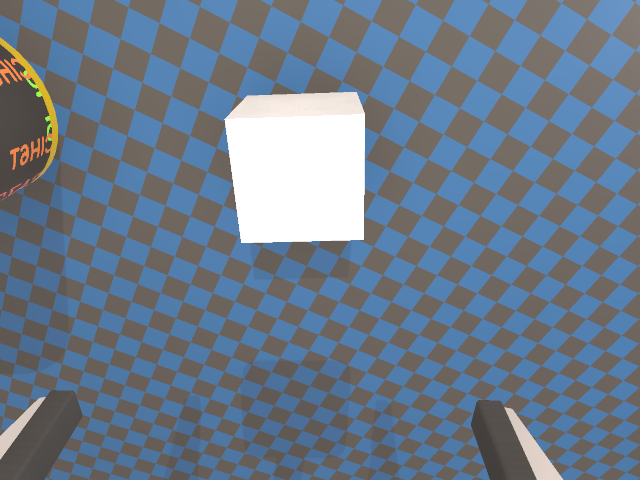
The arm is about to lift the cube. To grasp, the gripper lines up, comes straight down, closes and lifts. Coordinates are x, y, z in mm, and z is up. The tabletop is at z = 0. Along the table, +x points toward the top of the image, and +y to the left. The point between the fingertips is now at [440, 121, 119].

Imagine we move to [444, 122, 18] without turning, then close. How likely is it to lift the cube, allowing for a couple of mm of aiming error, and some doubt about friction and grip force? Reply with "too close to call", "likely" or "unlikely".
too close to call

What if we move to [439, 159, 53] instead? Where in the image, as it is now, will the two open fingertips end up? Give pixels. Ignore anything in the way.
[68, 262] and [317, 268]
